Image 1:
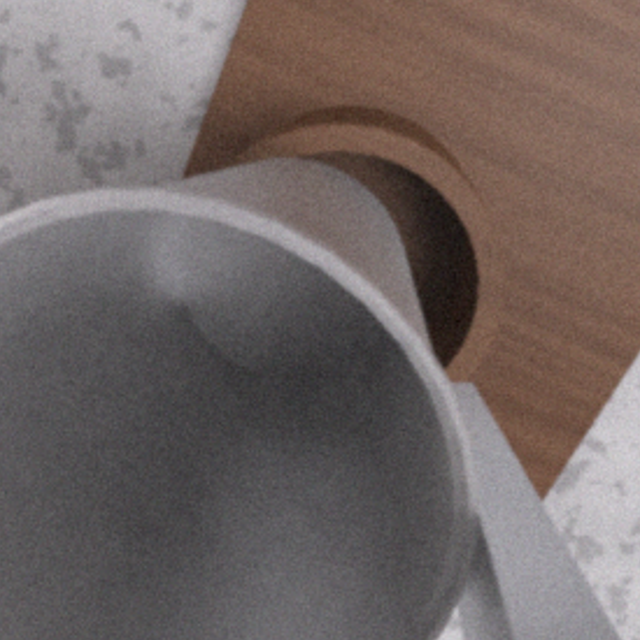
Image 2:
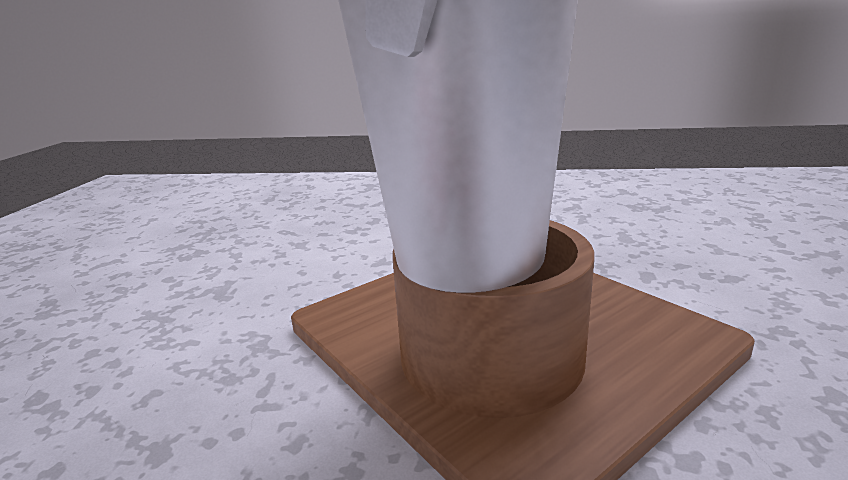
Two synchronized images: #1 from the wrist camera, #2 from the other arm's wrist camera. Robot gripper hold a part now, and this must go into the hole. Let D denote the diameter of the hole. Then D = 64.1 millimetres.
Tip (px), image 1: (288, 275)
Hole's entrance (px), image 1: (338, 289)
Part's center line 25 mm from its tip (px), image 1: (268, 310)
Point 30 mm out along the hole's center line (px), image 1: (330, 336)
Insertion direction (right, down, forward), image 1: [0.11, -0.33, 0.94]
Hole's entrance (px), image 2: (490, 247)
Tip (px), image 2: (469, 253)
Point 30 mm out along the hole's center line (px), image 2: (490, 171)
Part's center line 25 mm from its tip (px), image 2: (466, 189)
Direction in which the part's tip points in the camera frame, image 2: [0.08, 0.90, 0.44]
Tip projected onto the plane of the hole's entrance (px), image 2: (469, 257)
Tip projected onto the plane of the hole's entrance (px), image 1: (289, 273)
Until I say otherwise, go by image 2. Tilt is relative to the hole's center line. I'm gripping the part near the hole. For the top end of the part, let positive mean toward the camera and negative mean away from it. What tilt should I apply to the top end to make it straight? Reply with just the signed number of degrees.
-3
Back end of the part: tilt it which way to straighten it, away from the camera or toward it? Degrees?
Away from the camera, 3°
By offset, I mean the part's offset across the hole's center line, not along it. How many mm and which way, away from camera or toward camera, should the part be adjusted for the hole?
8.9 mm away from the camera.
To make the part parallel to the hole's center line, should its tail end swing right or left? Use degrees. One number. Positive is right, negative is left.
+1
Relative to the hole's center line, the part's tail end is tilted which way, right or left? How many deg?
Left, 1 degree
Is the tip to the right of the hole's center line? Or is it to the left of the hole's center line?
Left
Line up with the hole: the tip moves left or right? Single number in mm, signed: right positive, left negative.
+7.9
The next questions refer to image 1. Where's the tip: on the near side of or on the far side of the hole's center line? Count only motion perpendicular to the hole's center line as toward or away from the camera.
Near side
